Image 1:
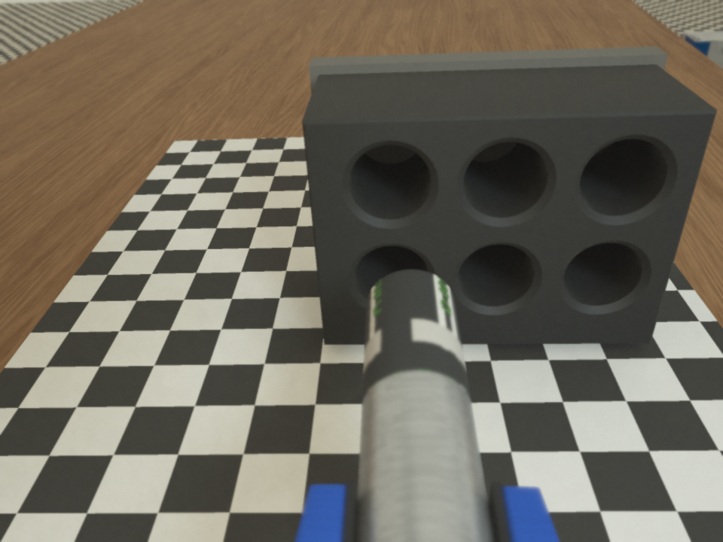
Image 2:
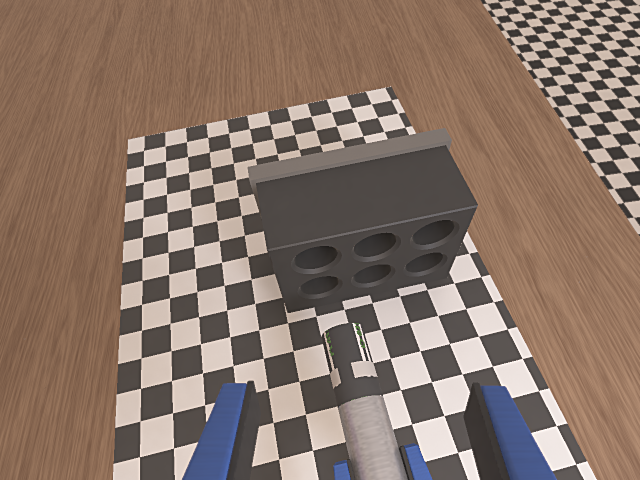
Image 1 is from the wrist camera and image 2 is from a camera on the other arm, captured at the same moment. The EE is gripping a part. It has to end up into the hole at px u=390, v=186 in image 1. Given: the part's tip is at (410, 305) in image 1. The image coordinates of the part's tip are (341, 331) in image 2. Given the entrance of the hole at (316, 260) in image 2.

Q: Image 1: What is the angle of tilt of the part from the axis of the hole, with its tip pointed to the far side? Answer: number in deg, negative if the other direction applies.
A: 1

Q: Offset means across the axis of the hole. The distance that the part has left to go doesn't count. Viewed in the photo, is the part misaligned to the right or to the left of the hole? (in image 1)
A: Right

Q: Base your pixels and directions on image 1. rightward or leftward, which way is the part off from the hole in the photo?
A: rightward

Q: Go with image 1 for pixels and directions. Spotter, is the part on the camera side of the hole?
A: No

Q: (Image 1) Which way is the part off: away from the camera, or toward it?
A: away

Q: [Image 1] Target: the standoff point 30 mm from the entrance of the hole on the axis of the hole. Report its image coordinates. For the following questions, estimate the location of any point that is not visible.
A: (389, 243)

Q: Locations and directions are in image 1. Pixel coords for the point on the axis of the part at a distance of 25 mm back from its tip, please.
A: (414, 377)

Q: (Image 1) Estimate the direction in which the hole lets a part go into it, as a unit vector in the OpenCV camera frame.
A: [0.04, -0.55, 0.83]

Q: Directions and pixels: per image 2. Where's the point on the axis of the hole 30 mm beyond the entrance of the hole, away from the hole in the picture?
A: (329, 314)

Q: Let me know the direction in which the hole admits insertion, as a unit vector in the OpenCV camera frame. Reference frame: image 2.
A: [-0.21, -0.81, 0.54]

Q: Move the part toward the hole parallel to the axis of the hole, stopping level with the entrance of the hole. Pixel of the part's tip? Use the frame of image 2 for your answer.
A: (327, 272)

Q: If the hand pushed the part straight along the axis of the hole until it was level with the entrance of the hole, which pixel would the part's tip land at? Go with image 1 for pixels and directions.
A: (407, 234)

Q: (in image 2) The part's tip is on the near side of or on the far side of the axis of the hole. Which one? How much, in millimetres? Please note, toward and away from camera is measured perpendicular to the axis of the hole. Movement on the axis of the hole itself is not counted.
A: Far side, 15.3 mm
